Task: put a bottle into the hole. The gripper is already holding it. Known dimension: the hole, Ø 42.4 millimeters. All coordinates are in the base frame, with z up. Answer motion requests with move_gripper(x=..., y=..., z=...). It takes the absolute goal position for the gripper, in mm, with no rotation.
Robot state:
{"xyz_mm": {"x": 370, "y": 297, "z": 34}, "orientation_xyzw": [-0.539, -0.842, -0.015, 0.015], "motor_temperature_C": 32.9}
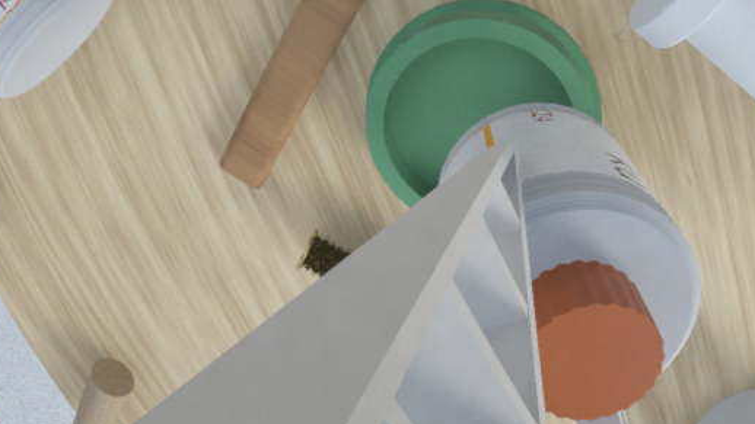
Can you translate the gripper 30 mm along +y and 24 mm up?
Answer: move_gripper(x=370, y=327, z=58)
